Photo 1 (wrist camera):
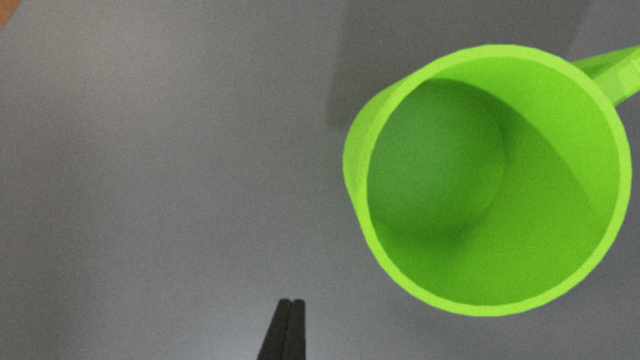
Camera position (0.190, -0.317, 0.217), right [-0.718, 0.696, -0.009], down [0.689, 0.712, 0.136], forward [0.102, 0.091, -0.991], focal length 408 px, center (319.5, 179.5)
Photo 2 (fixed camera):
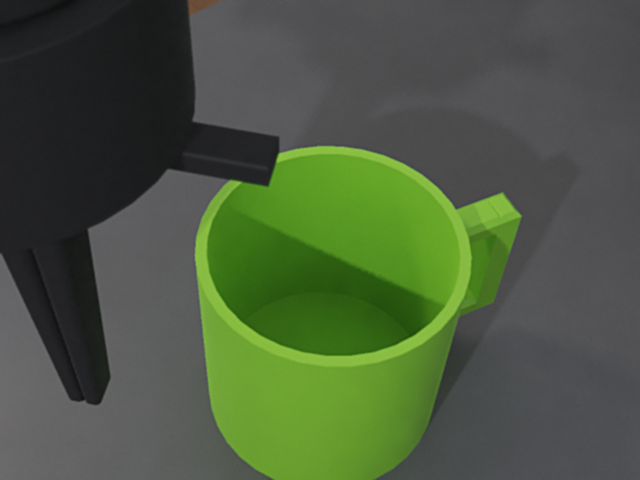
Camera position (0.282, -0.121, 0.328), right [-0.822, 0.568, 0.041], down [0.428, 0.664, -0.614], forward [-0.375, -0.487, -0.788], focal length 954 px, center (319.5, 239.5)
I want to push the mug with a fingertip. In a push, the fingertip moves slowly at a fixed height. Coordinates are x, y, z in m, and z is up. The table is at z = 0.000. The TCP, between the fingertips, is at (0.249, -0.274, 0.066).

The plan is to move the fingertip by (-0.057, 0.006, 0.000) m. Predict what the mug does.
It slides along with almost no turn.
